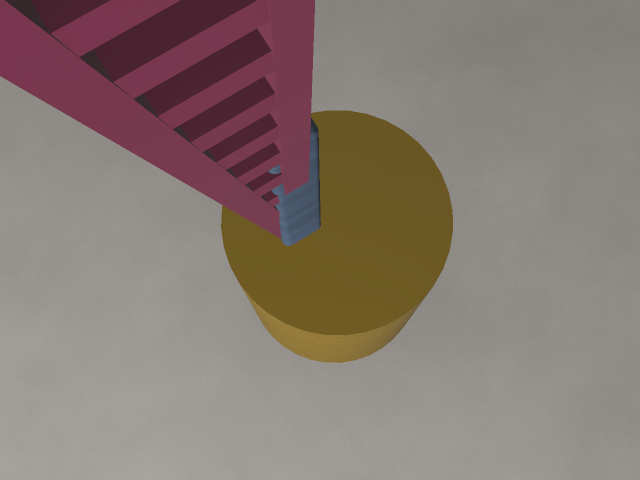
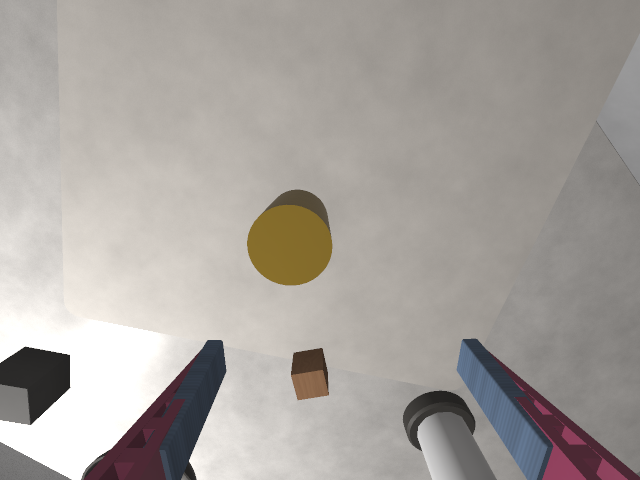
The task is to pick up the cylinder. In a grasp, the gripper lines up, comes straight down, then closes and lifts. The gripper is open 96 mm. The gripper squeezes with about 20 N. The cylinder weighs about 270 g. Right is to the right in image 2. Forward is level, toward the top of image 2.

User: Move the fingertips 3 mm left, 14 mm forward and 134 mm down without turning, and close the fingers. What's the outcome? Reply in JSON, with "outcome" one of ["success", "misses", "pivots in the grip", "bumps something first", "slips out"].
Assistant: {"outcome": "bumps something first"}

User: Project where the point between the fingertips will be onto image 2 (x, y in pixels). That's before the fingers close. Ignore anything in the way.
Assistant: [325, 234]

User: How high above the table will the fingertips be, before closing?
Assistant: 60 mm

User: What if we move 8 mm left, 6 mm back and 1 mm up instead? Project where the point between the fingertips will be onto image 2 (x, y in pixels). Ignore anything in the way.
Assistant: [323, 367]

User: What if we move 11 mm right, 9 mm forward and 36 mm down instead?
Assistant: [358, 293]

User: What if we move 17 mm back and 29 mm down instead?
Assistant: [336, 344]

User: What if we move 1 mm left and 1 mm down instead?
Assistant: [339, 353]

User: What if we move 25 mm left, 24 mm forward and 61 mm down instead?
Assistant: [292, 251]

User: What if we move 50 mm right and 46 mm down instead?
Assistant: [422, 298]

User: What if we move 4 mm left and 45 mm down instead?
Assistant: [328, 300]

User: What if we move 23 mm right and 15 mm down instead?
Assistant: [388, 332]
